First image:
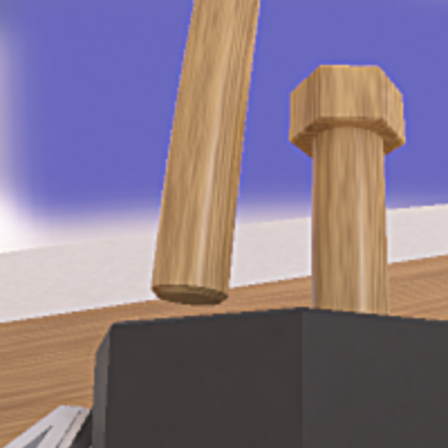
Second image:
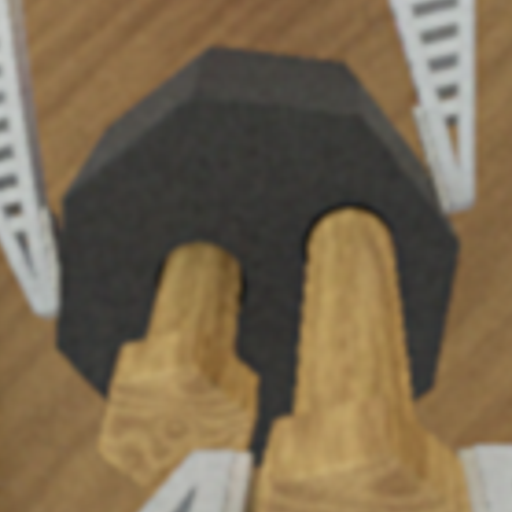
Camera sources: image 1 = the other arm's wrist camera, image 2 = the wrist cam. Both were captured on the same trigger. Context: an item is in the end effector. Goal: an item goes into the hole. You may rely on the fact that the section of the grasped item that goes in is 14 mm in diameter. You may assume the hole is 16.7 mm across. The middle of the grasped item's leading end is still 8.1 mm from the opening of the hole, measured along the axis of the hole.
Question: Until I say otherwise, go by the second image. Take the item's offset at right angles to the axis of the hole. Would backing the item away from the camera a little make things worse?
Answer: No
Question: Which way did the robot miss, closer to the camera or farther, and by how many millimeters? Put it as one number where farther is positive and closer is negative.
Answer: -3.1 mm
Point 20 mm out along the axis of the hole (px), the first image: (198, 241)
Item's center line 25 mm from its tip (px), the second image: (351, 302)
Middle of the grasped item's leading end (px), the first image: (188, 299)
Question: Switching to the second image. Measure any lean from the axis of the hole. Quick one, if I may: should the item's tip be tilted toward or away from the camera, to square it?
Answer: Toward
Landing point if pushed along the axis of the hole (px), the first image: (186, 344)
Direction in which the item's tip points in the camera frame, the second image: [-0.05, -0.28, 0.96]
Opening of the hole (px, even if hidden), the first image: (192, 347)
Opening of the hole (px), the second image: (349, 247)
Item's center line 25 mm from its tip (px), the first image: (203, 168)
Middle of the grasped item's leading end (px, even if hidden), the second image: (350, 247)
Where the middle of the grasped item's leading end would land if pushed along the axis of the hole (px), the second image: (347, 231)
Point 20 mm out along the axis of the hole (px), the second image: (357, 291)
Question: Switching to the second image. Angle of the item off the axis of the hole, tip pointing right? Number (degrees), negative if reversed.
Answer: 3.1
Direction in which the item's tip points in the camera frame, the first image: [-0.06, 0.97, -0.24]
